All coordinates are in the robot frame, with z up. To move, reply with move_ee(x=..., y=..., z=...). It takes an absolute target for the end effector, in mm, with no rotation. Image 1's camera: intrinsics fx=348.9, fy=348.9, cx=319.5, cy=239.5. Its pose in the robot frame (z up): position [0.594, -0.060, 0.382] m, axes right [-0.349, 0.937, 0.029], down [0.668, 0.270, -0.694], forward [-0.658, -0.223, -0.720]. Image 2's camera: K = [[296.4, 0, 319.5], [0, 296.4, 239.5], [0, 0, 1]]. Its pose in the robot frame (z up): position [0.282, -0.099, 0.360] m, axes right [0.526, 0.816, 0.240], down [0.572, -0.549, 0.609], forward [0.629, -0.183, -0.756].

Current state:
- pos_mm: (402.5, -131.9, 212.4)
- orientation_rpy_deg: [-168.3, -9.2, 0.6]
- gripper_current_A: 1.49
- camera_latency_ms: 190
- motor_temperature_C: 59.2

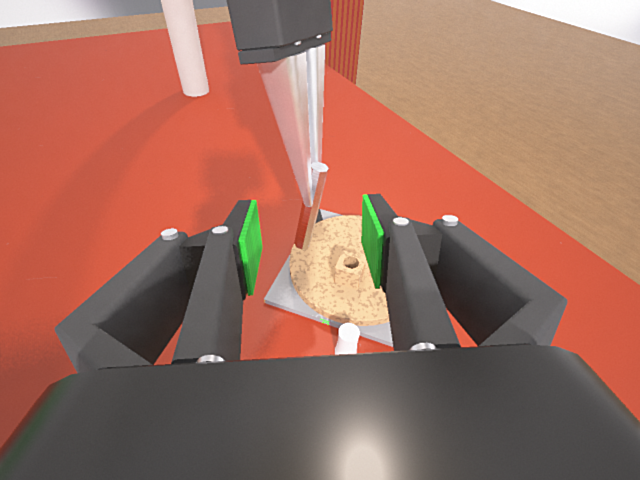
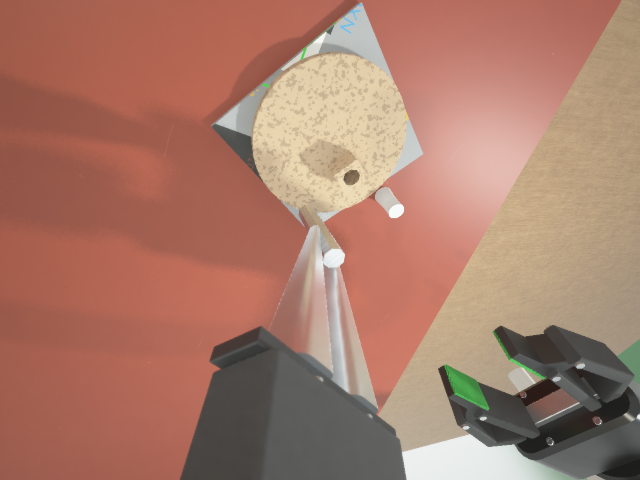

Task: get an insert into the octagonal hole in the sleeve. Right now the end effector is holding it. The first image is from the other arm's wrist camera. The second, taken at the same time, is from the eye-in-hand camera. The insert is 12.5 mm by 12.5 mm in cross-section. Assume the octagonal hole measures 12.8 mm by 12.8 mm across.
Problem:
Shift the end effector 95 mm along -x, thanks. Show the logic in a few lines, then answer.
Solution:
Now at (402.5, -131.9, 212.4)
Move by (-95.0, 0.0, 0.0)
x: 402.5 - 95.0 = 307.5
y: -131.9 + 0.0 = -131.9
z: 212.4 + 0.0 = 212.4
Answer: move_ee(x=307.5, y=-131.9, z=212.4)
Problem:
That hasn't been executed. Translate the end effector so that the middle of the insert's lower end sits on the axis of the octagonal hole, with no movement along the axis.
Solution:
move_ee(x=402.6, y=-88.3, z=212.4)
